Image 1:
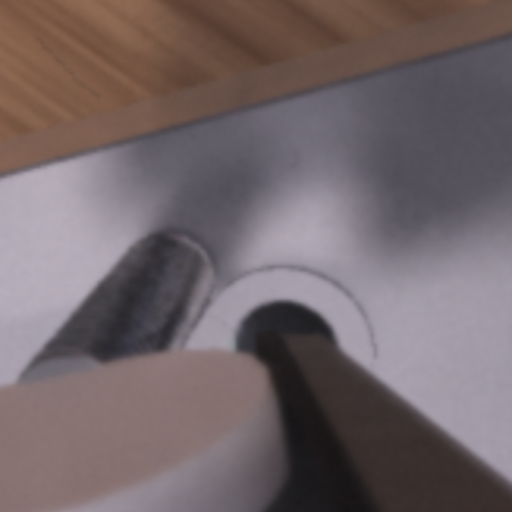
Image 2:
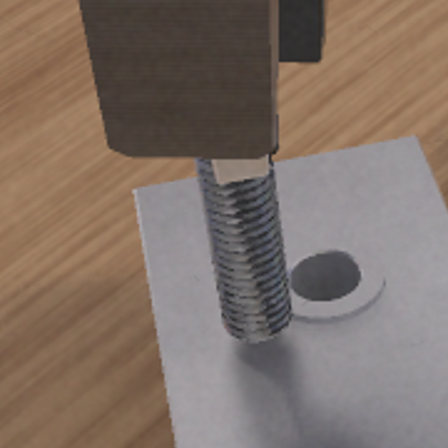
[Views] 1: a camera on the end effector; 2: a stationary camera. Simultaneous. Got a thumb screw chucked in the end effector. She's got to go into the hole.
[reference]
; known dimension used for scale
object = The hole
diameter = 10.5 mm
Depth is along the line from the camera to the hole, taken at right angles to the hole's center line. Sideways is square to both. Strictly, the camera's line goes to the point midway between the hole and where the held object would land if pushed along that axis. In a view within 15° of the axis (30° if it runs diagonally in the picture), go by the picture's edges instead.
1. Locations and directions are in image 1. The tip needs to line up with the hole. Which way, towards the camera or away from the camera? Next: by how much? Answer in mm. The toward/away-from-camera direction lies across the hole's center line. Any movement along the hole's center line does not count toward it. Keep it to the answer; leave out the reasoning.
Away, 1.8 mm
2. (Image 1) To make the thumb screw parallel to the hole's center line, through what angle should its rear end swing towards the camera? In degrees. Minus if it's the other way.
0
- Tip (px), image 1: (168, 277)
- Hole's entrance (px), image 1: (285, 351)
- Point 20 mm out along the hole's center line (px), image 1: (251, 432)
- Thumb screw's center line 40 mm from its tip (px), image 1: (44, 446)
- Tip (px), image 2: (258, 318)
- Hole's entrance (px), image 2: (324, 275)
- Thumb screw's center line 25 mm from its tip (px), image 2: (236, 179)
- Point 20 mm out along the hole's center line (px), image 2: (312, 167)
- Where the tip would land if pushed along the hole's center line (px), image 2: (260, 330)
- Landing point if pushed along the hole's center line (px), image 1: (173, 270)
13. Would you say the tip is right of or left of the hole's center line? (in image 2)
Left
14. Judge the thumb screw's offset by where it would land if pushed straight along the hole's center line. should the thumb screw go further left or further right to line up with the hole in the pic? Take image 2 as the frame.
further right
